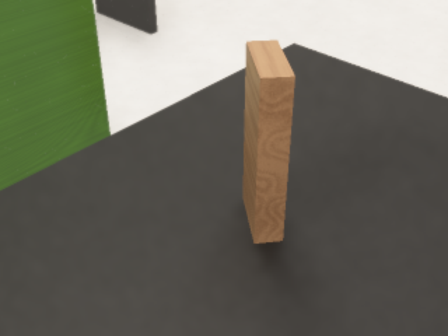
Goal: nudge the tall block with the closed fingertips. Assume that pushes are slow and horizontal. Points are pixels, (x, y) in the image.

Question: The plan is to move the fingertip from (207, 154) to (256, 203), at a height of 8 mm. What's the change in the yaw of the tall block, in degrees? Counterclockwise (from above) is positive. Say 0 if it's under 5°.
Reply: 0
